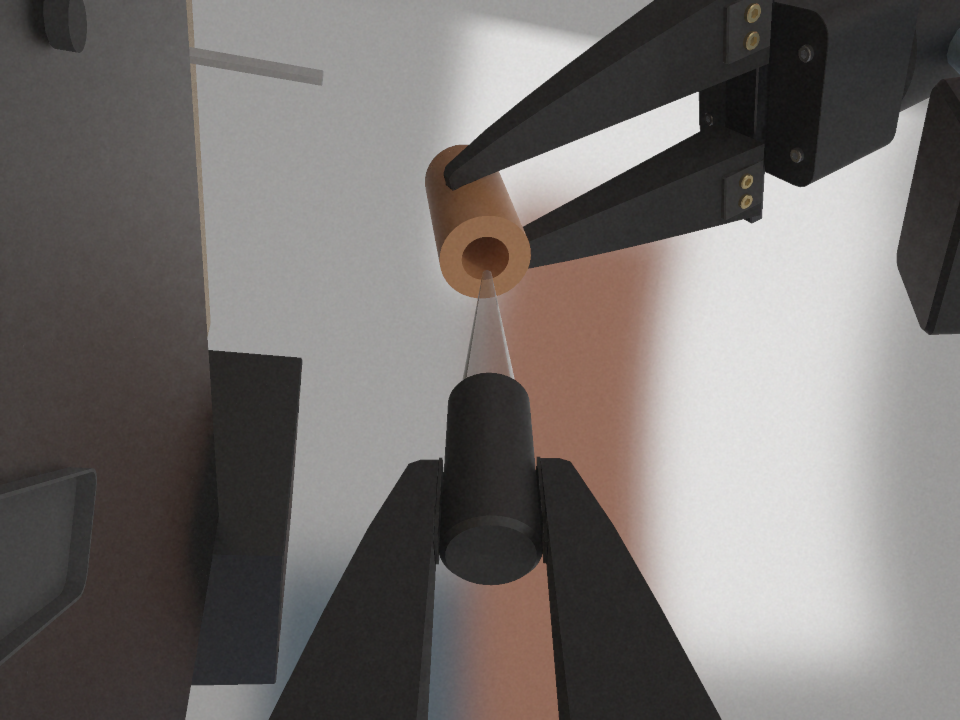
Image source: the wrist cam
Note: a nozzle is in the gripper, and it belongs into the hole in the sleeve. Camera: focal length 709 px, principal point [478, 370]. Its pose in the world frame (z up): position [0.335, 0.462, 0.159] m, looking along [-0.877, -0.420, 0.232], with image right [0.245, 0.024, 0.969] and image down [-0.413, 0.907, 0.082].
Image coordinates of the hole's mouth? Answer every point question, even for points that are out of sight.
[485, 258]
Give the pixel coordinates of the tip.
[486, 274]
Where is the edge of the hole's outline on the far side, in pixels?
[491, 278]
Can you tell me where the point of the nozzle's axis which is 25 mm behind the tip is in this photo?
[487, 326]
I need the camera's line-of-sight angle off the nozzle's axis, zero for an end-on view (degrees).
28
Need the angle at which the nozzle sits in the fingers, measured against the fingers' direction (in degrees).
0
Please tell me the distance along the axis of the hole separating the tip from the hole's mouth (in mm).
19.7
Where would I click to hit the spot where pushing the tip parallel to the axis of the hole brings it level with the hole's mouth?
[476, 239]
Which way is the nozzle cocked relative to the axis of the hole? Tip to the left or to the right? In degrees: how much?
7° right
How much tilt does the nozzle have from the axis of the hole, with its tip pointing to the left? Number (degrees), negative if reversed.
-7
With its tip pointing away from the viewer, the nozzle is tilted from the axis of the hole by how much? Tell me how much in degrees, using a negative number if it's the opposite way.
3
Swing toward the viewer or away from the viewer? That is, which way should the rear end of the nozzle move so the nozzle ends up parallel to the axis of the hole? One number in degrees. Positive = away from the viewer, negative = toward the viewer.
3
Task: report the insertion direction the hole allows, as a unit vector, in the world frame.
[-0.48, -0.87, 0.01]
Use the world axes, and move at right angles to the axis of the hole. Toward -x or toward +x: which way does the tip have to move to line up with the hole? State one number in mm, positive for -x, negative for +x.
4.7
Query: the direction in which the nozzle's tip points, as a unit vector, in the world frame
[-0.47, -0.87, 0.14]
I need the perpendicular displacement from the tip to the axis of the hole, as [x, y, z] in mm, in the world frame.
[-4.7, 2.6, 3.6]
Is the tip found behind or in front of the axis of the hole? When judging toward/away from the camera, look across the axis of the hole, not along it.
In front
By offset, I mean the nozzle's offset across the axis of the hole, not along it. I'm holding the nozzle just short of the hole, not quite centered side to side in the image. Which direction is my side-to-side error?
Leftward.
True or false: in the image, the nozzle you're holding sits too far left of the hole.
True
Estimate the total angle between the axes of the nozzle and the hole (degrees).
8
